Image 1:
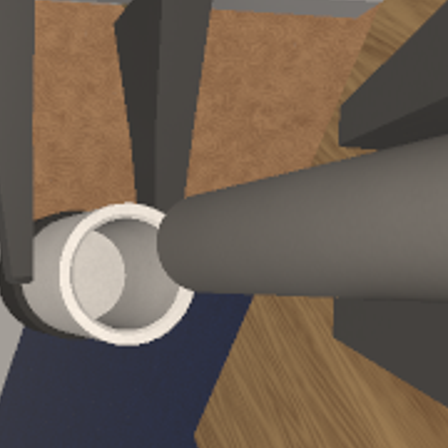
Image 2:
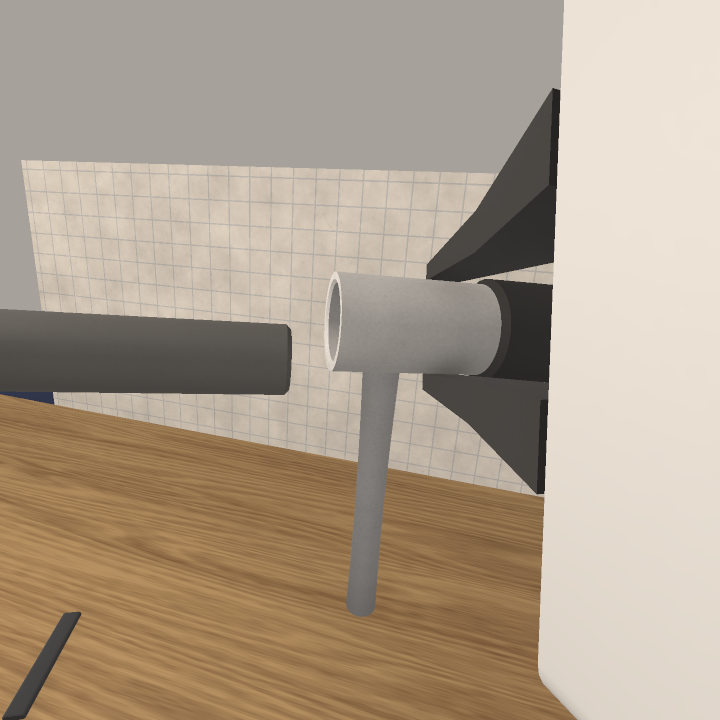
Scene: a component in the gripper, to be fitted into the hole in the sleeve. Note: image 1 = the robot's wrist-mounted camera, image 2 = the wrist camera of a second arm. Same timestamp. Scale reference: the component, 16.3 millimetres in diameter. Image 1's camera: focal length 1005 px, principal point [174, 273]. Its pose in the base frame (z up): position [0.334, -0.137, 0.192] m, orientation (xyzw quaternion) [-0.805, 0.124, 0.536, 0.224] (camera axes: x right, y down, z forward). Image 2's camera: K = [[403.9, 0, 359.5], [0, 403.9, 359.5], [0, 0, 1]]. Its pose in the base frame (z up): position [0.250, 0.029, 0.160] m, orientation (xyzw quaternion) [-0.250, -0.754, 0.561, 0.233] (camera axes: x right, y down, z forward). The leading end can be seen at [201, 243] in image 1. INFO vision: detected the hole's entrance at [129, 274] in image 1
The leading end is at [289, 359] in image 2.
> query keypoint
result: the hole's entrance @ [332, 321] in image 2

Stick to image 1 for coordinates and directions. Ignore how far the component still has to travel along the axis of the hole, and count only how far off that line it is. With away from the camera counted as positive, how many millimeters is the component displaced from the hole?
10 mm

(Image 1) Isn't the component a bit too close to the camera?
No
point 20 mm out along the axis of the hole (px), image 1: [163, 273]
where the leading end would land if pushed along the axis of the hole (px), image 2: [334, 361]
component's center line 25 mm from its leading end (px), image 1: [260, 237]
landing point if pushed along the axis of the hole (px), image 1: [181, 245]
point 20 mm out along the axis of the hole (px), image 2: [248, 317]

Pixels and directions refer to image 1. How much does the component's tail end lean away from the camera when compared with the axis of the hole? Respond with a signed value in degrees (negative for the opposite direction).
0
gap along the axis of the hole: 10 mm
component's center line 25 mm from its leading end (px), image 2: [172, 355]

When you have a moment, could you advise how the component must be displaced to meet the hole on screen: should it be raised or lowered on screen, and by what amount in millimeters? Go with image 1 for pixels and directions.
Lowered, 4 mm
